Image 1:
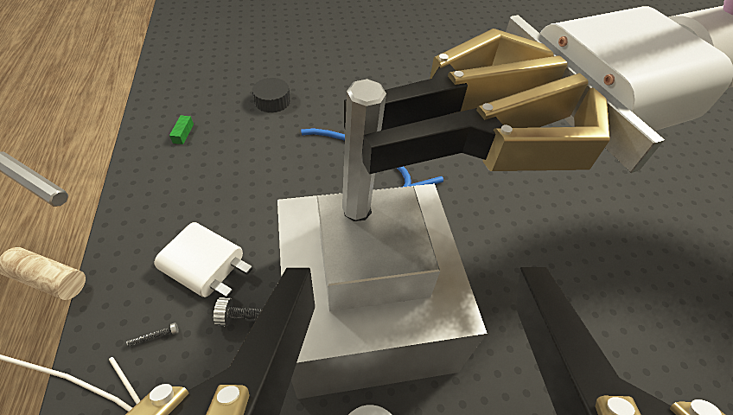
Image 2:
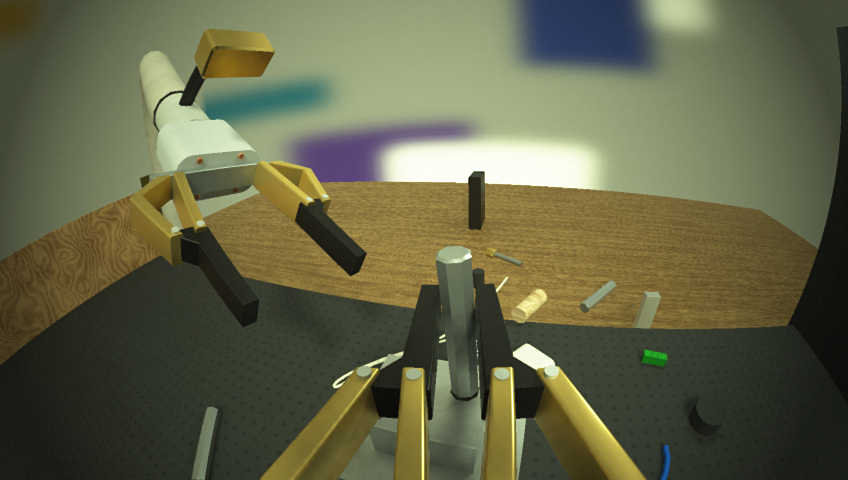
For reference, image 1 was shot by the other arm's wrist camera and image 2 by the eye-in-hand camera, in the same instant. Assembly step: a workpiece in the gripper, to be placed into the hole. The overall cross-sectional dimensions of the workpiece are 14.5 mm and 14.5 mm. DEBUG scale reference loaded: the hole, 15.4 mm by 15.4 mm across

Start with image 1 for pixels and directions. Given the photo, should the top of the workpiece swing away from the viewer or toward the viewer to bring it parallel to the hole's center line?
Away

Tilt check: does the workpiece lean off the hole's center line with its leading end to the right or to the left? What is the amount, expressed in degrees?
Left, 2°

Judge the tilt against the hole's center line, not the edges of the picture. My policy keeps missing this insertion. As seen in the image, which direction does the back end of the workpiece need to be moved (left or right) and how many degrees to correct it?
Left, 2 degrees
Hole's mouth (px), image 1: (357, 209)
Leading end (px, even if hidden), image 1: (356, 209)
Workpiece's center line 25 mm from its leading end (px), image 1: (358, 182)
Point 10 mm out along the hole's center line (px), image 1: (357, 198)
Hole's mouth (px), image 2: (464, 390)
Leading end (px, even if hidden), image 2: (465, 388)
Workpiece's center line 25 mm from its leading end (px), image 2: (462, 358)
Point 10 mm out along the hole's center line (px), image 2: (465, 378)
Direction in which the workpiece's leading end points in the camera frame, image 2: [0.13, 0.91, 0.38]
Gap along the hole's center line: 0.6 mm
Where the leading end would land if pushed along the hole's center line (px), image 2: (465, 389)
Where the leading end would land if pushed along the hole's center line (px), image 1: (356, 209)
